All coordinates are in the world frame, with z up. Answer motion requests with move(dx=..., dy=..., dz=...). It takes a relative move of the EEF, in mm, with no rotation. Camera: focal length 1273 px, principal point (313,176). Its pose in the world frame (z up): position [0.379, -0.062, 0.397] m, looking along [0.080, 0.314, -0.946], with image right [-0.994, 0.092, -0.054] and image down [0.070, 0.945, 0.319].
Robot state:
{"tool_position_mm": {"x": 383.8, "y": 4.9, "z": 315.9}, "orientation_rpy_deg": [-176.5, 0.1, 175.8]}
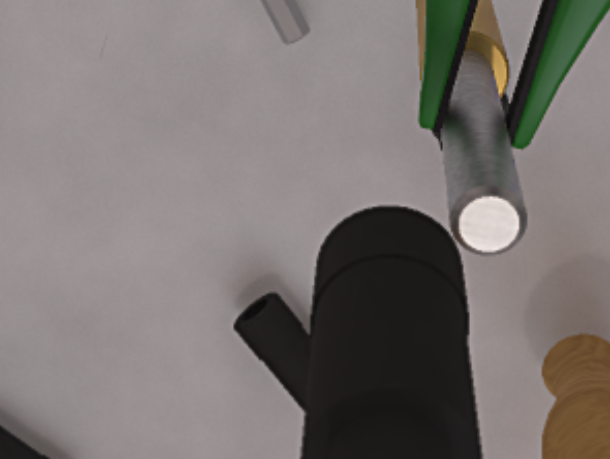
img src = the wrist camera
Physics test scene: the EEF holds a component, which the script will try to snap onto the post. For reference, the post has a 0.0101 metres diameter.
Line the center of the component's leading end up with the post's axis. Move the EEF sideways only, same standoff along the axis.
move(dx=-13.2, dy=-4.4, dz=0.4)
